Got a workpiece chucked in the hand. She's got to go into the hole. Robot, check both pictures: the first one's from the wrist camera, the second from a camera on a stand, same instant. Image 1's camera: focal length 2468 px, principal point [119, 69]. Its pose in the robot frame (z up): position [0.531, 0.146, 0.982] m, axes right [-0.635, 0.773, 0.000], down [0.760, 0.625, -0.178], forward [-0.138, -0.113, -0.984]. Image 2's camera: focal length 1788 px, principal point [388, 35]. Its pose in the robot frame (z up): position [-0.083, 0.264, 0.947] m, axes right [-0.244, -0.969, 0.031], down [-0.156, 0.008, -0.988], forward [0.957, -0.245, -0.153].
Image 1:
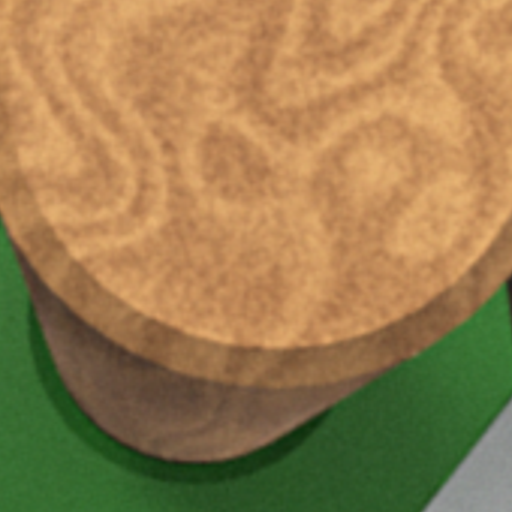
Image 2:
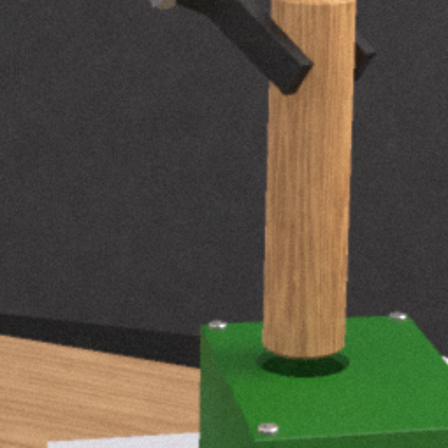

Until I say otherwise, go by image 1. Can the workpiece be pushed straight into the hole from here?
Yes. It's lined up and straight, so push it straight in.
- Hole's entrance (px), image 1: [193, 316]
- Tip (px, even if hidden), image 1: [194, 312]
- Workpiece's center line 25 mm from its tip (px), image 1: [203, 287]
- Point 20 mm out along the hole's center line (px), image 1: [199, 299]
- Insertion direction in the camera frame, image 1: [0.00, 0.18, 0.98]
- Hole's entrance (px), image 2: [303, 361]
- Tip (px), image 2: [303, 347]
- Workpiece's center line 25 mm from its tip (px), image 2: [305, 279]
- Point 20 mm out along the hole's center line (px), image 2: [304, 306]
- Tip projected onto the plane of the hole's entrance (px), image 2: [303, 361]
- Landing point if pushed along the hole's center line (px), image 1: [193, 316]
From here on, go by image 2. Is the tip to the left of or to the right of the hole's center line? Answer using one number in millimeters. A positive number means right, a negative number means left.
0.0
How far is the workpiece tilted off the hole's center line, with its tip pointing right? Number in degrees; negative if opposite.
0
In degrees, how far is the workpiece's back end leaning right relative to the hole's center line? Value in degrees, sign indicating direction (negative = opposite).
0
